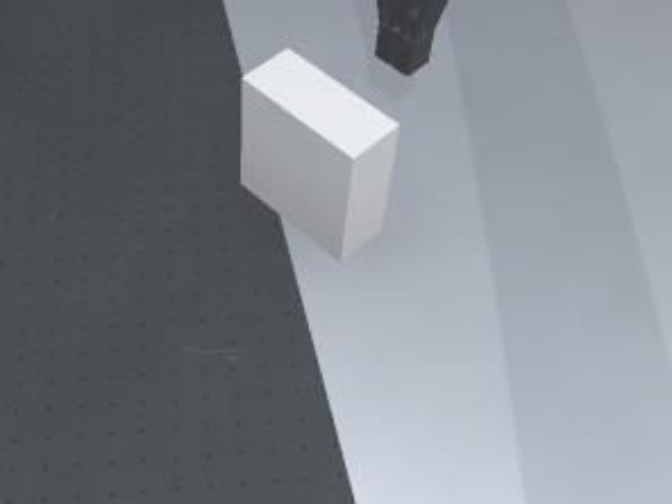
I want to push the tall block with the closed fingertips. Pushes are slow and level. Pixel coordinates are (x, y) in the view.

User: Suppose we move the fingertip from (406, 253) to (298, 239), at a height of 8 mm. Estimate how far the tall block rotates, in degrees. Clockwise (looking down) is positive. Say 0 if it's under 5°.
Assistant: 27
